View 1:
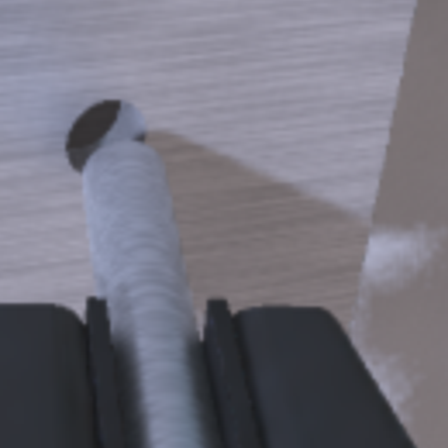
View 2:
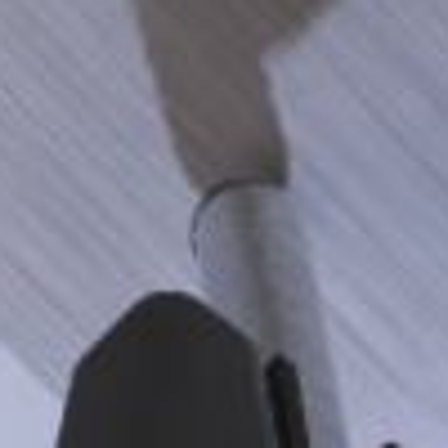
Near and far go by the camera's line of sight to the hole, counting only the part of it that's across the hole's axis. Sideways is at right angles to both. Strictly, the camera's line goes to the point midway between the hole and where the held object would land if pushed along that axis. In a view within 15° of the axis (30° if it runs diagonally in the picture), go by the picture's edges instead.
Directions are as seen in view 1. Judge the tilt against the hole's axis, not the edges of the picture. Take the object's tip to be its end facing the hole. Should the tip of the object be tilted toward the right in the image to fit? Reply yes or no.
no

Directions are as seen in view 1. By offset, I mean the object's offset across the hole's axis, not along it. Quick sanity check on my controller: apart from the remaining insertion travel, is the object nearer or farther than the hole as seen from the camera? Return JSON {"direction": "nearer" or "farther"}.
{"direction": "farther"}

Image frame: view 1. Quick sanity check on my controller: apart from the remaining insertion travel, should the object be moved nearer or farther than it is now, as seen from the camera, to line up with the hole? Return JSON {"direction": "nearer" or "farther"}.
{"direction": "nearer"}

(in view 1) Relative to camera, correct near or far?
Near

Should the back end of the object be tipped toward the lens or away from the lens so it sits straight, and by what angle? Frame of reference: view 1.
Away from the lens, 12°

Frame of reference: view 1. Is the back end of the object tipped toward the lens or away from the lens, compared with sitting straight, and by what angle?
Toward the lens, 12°

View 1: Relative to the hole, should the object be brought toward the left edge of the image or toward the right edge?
It should be brought toward the right edge.
